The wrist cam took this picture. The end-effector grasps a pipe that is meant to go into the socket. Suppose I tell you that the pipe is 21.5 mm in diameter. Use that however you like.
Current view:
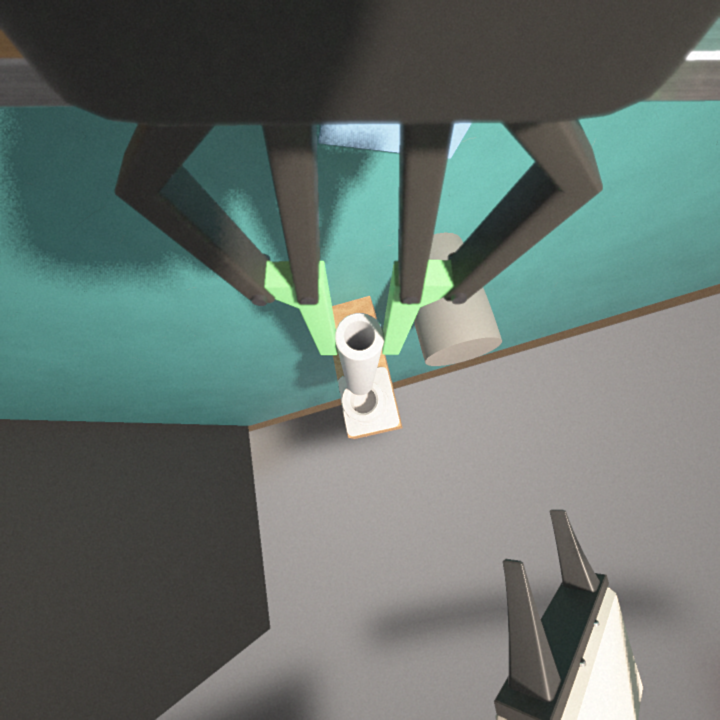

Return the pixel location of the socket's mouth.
(362, 399)

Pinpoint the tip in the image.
(359, 382)

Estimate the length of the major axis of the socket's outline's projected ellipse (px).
27

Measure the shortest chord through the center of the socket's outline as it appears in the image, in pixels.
26

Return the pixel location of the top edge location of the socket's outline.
(362, 386)

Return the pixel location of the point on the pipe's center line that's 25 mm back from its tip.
(359, 376)

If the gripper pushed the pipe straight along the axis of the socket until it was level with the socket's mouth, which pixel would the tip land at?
(361, 384)

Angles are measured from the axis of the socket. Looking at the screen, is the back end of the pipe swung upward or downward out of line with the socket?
downward

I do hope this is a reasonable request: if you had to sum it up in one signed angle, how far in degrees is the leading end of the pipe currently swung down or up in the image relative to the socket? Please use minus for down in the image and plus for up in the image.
+2°

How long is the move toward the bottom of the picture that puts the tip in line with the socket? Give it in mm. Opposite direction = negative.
13

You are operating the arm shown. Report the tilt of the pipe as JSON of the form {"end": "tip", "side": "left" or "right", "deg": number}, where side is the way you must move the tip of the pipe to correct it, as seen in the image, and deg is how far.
{"end": "tip", "side": "right", "deg": 10}

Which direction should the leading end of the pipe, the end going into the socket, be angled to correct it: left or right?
right
